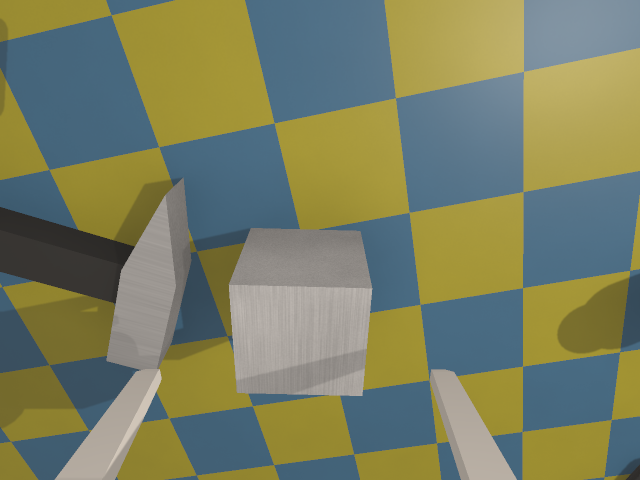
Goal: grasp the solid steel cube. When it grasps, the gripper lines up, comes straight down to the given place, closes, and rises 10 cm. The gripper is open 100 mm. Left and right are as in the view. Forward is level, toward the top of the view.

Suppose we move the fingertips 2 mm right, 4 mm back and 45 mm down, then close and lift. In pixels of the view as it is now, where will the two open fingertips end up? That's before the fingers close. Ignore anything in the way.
(198, 312) and (410, 312)

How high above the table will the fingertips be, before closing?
30 mm

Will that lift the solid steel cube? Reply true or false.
true
